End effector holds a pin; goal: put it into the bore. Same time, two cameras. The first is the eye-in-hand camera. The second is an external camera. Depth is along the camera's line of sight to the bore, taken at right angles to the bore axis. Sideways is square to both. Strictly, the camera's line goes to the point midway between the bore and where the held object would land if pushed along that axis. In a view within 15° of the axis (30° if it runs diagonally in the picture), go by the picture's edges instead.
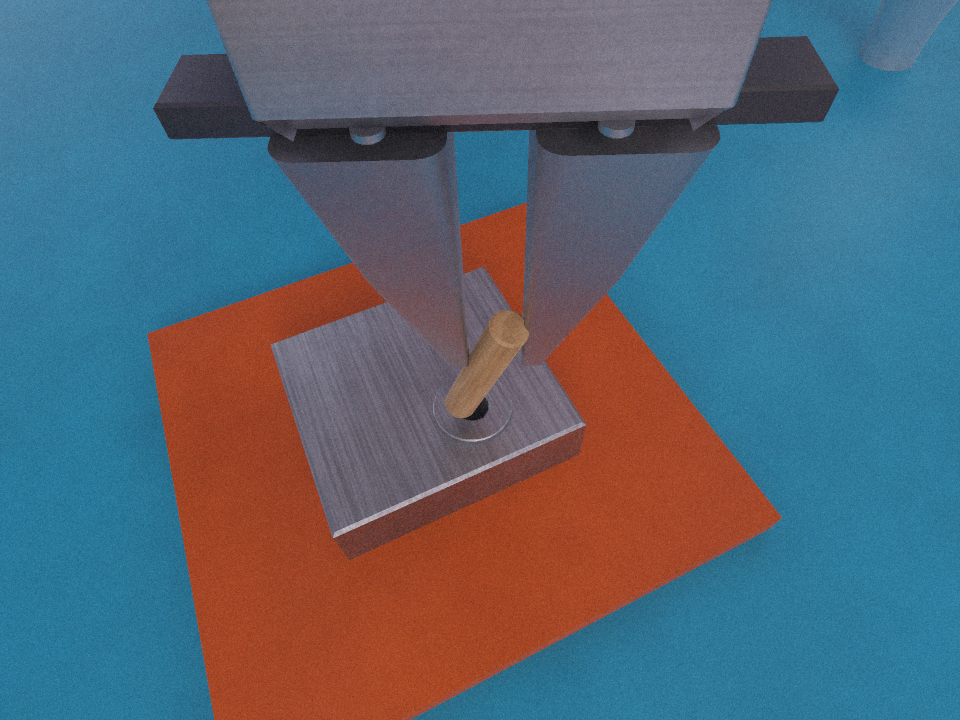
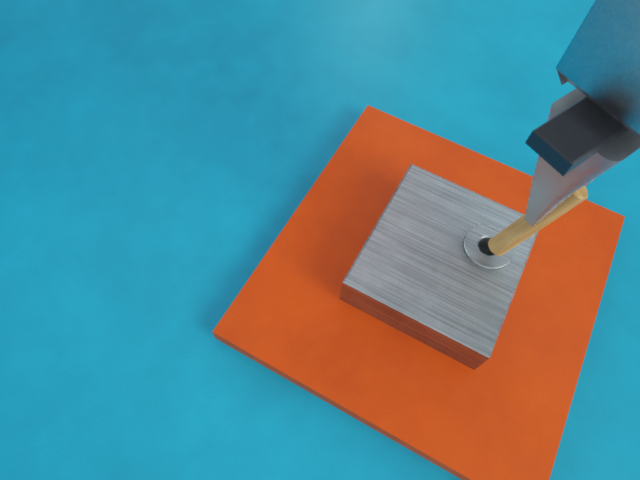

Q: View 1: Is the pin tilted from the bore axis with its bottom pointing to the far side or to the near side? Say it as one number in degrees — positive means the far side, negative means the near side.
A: +11.7
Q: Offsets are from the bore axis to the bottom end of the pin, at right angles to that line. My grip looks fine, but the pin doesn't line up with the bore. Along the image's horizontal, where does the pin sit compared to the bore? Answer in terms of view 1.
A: To the left of it.
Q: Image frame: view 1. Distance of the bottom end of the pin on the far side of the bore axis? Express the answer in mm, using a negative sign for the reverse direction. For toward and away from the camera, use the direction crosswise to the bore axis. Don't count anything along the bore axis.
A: -3.7
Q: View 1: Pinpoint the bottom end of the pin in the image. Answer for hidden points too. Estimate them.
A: (460, 403)
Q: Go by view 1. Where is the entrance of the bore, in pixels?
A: (472, 404)
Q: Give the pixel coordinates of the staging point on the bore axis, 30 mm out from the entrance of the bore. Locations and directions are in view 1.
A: (467, 350)
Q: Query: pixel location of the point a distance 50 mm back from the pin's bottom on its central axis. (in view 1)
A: (507, 330)
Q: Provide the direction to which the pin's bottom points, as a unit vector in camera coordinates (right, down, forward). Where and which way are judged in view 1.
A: [-0.25, 0.40, 0.88]
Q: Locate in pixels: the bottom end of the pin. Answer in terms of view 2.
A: (495, 247)
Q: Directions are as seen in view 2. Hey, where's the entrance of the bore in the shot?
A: (489, 245)
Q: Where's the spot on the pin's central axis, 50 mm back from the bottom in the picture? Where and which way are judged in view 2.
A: (576, 191)
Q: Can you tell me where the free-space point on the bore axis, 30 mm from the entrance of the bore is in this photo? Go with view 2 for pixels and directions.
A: (511, 214)
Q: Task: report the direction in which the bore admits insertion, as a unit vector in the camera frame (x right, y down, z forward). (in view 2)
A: [-0.04, 0.47, 0.88]
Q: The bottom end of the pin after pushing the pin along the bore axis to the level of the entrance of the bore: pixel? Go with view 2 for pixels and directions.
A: (490, 254)
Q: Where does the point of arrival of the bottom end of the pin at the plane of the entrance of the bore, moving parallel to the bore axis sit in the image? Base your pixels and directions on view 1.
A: (461, 416)
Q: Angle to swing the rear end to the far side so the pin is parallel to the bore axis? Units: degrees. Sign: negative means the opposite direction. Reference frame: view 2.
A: -13.6
